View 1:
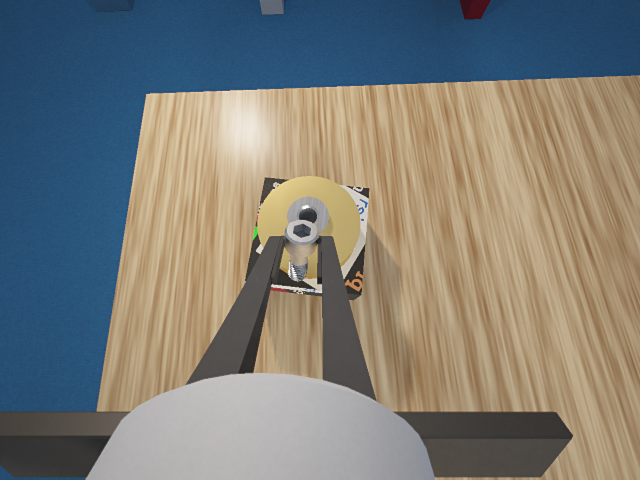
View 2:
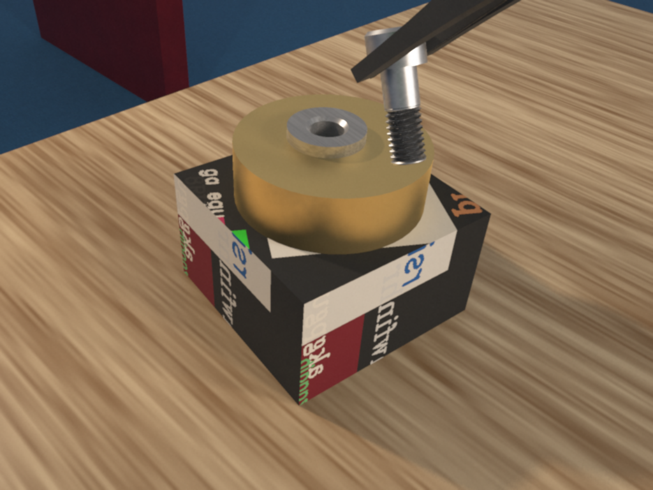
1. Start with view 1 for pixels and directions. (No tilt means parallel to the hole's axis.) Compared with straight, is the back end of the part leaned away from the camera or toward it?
Away from the camera
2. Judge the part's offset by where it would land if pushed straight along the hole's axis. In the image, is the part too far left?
Yes
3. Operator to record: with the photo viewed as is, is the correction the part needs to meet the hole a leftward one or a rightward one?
Rightward
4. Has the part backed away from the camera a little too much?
No
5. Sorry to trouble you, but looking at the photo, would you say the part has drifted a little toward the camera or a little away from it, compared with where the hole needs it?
toward
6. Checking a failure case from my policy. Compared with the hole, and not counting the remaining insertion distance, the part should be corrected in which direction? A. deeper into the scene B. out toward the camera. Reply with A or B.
A
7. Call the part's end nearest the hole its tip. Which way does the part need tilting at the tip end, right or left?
Right
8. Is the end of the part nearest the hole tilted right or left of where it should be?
left
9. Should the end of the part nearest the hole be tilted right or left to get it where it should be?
right
